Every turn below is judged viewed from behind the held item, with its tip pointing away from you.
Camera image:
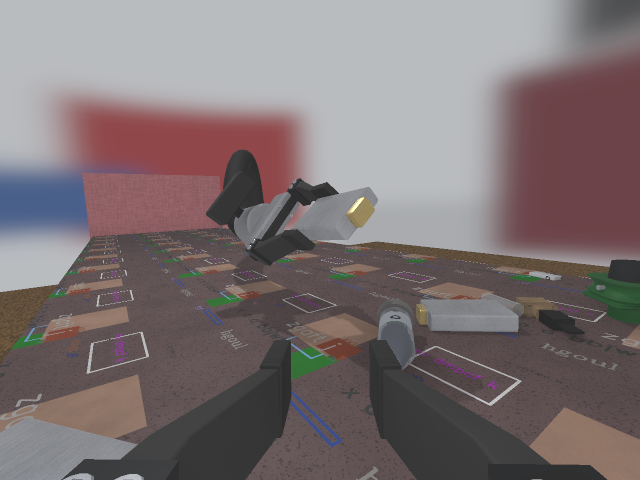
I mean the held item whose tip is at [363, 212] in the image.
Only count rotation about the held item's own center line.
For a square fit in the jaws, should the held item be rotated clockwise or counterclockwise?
clockwise
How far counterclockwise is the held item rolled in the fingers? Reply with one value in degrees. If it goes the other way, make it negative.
9
